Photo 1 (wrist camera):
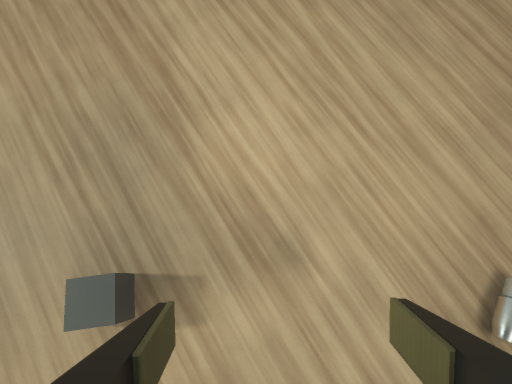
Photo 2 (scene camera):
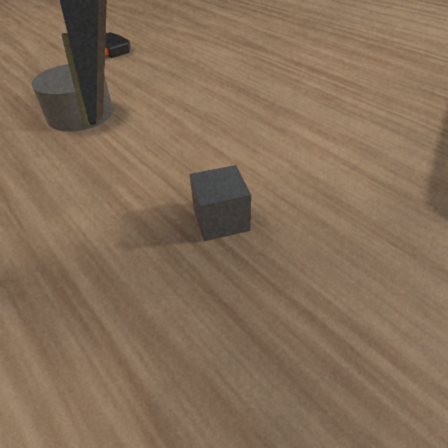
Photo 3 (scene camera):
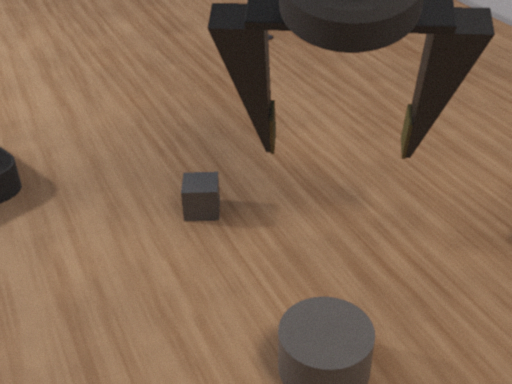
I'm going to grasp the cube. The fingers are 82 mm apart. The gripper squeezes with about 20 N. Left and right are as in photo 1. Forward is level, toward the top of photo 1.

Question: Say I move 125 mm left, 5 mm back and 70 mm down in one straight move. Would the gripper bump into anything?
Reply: Yes.

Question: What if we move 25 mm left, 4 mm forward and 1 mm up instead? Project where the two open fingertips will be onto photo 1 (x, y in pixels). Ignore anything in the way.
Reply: (110, 312) and (325, 308)

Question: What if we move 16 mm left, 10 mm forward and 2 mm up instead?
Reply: (134, 295) and (346, 292)

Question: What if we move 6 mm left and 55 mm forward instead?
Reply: (171, 185) and (359, 183)
